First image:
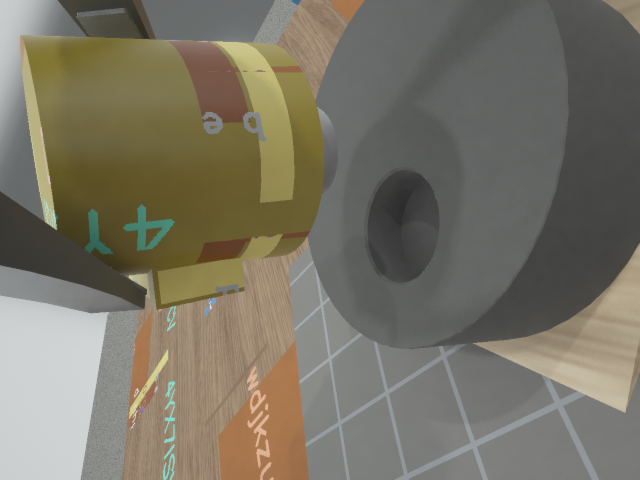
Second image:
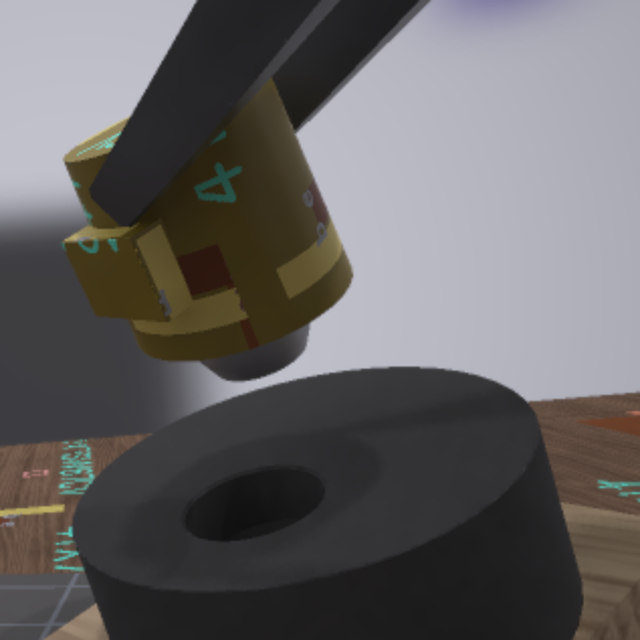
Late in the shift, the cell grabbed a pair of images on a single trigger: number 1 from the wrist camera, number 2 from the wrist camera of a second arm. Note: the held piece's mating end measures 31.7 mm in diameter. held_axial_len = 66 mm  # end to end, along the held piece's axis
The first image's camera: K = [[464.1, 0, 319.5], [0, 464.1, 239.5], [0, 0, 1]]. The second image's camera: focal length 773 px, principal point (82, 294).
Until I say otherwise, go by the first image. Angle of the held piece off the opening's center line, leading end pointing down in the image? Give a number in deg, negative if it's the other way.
-10
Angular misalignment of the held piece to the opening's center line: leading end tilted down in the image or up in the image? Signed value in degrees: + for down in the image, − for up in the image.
-10
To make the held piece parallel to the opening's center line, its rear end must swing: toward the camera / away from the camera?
Away
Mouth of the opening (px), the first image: (397, 226)
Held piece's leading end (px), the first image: (312, 152)
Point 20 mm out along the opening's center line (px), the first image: (342, 222)
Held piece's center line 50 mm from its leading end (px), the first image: (122, 161)
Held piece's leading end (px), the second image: (260, 354)
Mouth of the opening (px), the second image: (252, 500)
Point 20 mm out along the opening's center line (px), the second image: (227, 425)
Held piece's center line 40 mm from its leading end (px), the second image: (202, 214)
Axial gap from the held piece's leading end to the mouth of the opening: 31 mm
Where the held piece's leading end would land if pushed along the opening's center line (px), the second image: (295, 463)
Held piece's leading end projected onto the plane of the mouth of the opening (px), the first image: (400, 165)
